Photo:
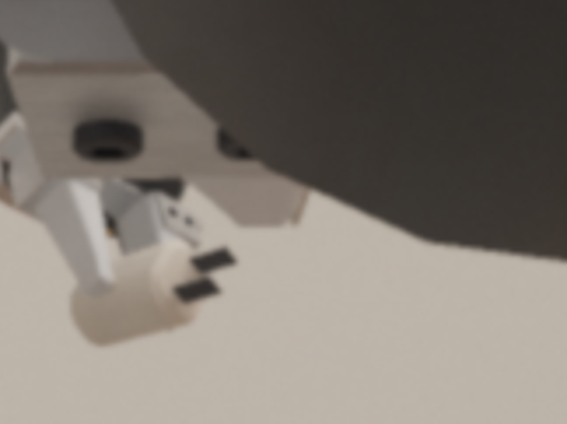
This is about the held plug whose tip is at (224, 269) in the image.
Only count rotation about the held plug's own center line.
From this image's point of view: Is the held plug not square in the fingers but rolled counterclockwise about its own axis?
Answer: No
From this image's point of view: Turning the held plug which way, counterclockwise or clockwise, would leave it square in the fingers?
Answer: Counterclockwise
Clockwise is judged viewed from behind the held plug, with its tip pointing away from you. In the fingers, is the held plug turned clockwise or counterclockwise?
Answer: Counterclockwise
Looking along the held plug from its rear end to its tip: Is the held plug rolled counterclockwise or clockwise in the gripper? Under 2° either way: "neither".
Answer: Counterclockwise
